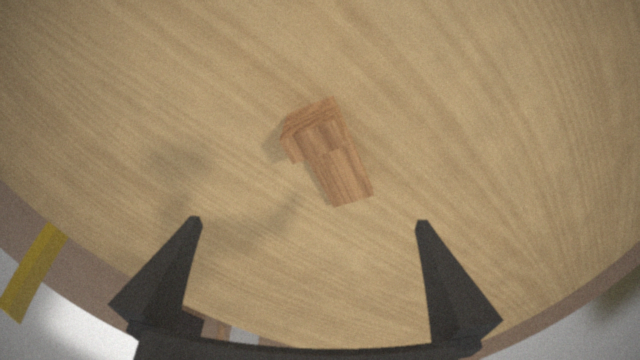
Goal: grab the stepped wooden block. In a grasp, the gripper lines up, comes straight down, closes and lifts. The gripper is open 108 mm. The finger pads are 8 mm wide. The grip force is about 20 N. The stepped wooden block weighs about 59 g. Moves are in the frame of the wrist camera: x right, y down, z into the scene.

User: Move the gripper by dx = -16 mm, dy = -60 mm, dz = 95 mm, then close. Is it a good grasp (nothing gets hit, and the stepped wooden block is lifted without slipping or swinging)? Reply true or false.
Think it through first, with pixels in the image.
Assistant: Open fingertips: (230, 134) and (358, 133)
Their height above the table: 22 mm
Way in: clear.
The fingers overlap it by 26 mm from their tips.
Width at the pads: 49 mm
Once gripped, the pads press on it head-on.
Weight: about 59 g
Center of mass: (327, 149), 22 mm horizontally from the middle of where it's gripped
The pads can hold that.
Answer: true
